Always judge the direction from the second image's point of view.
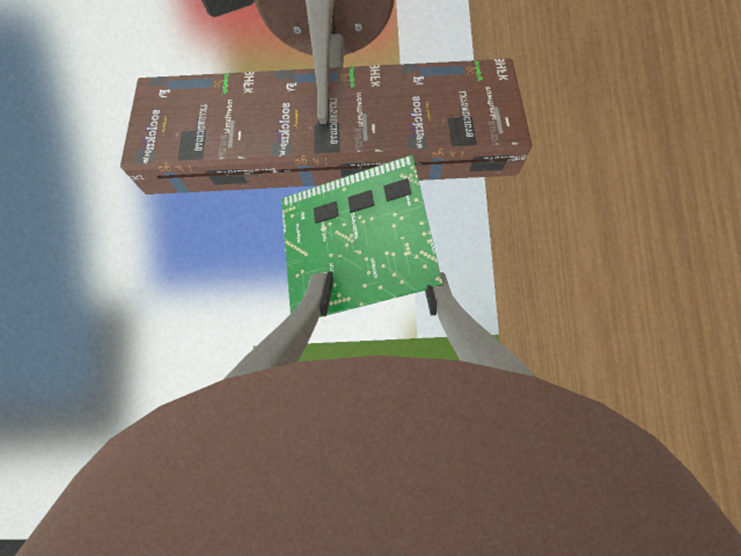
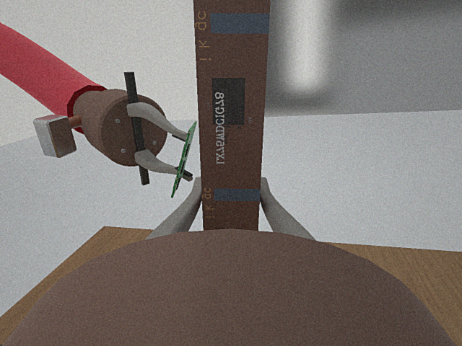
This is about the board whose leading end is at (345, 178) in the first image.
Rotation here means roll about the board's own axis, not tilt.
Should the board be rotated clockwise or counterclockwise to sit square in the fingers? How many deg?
counterclockwise, 17.1°
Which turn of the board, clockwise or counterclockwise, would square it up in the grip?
counterclockwise
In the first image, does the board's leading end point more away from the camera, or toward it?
away
